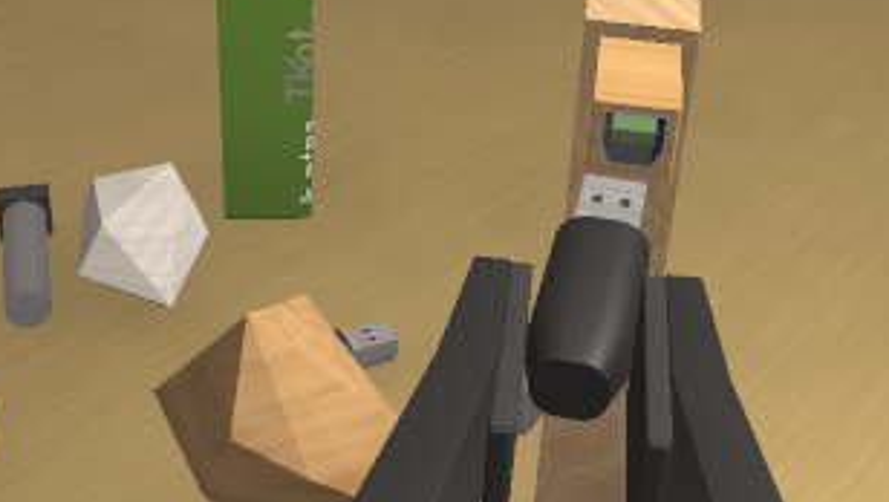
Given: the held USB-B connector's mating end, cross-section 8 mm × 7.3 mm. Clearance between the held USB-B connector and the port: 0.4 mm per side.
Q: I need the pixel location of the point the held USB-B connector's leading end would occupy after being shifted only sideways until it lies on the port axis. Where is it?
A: (629, 219)
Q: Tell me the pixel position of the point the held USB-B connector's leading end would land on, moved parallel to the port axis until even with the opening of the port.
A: (619, 123)
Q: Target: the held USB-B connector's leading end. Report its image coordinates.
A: (613, 201)
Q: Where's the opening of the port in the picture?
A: (633, 140)
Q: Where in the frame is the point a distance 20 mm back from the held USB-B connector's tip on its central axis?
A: (592, 290)
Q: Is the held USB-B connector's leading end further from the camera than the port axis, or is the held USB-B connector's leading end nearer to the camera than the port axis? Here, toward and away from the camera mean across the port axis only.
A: Nearer
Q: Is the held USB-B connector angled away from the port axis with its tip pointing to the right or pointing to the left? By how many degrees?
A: Right, 5 deg
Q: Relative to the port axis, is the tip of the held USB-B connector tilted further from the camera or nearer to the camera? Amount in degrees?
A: Nearer, 1 deg
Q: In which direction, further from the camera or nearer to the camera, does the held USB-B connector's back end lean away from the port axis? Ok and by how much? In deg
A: Further, 1 deg
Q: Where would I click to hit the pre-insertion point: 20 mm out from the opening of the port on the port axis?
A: (629, 212)
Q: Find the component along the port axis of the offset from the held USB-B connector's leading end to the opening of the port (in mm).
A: 21.8 mm
